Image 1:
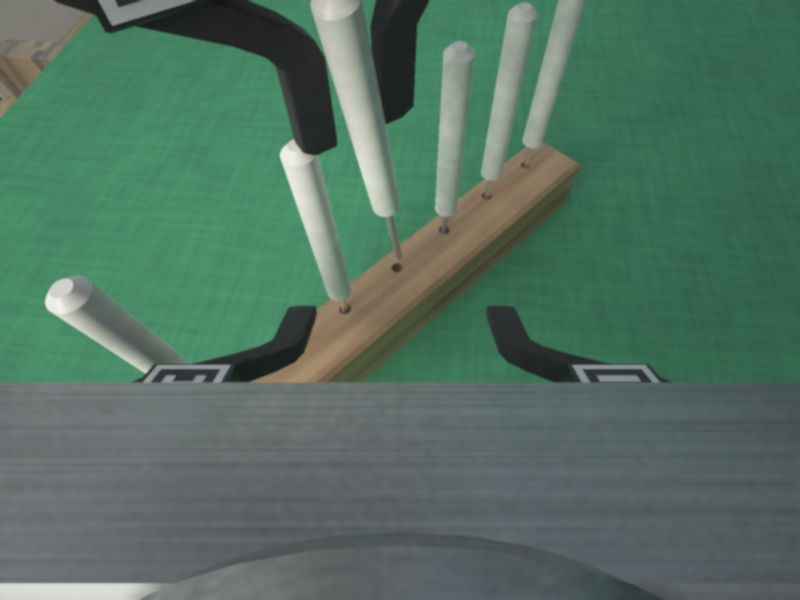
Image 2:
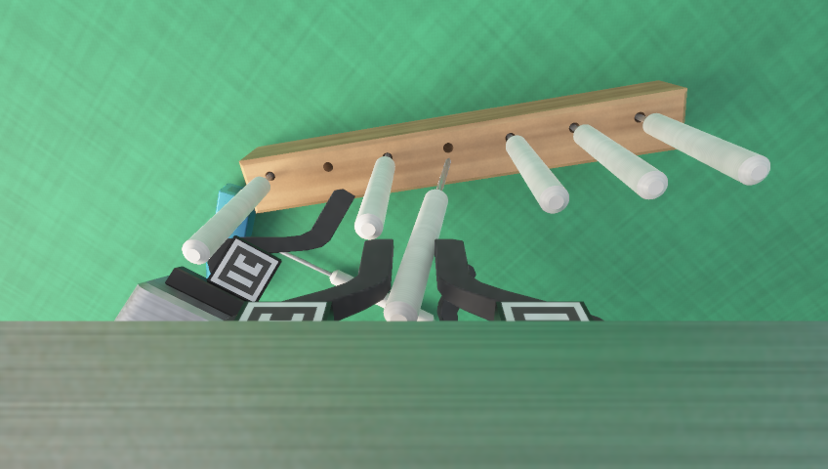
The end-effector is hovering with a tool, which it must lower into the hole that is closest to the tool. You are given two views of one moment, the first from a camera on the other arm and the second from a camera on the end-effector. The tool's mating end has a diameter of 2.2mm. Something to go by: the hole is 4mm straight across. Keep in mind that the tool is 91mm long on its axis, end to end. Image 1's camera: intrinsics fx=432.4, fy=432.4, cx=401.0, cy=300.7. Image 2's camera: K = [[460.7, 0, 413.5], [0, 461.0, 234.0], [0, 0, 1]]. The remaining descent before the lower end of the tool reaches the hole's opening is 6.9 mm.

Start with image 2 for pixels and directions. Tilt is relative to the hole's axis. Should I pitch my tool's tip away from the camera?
Yes.

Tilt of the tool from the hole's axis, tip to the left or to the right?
Right

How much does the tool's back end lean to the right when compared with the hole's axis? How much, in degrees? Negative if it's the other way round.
-10

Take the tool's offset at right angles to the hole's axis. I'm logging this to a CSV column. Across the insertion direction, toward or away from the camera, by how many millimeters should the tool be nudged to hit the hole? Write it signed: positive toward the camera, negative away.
2

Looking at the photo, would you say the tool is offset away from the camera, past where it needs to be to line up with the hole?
Yes
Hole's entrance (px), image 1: (397, 267)
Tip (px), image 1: (400, 260)
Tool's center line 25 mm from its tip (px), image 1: (390, 223)
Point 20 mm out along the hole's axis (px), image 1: (394, 231)
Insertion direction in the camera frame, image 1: [0.03, 0.50, 0.87]
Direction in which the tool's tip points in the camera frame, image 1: [0.10, 0.33, 0.94]
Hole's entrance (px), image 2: (448, 147)
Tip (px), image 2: (449, 158)
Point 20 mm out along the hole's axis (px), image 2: (450, 162)
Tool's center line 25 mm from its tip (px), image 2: (440, 186)
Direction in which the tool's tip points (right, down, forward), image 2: [0.18, -0.51, 0.84]
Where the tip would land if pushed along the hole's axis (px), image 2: (448, 153)
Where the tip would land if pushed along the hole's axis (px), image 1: (400, 271)

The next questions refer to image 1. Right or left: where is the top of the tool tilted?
left

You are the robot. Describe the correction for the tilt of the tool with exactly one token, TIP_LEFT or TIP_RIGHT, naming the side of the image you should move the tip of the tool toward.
TIP_LEFT
